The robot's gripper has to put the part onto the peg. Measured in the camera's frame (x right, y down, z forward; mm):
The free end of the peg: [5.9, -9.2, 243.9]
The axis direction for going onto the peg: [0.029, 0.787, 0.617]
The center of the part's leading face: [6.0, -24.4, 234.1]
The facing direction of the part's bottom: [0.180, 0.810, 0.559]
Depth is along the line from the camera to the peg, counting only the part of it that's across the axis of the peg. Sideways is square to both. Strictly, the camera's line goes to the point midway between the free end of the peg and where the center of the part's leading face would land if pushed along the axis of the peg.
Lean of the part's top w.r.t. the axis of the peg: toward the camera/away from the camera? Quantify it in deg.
away, 3°
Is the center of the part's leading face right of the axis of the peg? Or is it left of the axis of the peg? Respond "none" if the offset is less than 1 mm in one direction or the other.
none
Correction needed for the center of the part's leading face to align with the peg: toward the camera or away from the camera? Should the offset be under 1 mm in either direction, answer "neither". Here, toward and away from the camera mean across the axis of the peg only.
toward
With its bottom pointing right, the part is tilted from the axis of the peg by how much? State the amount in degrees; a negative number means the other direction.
9
